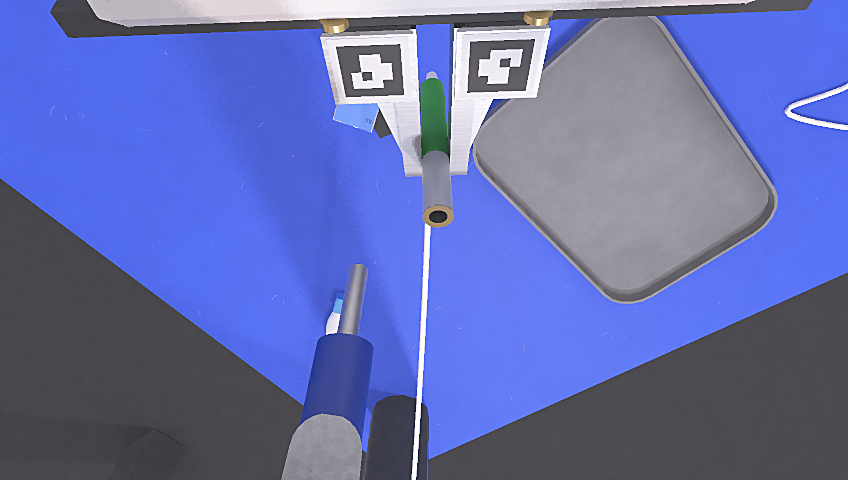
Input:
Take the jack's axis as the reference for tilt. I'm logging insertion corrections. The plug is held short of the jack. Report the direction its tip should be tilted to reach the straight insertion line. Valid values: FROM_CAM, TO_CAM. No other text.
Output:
FROM_CAM

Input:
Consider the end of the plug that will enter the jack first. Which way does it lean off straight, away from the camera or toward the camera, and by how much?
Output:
Toward the camera, 3°

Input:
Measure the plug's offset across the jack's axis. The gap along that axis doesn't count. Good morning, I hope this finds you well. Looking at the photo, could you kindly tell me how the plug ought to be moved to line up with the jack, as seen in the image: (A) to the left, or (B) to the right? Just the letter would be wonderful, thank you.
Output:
B

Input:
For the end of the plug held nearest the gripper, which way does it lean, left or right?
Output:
left

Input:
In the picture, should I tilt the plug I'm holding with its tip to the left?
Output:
Yes
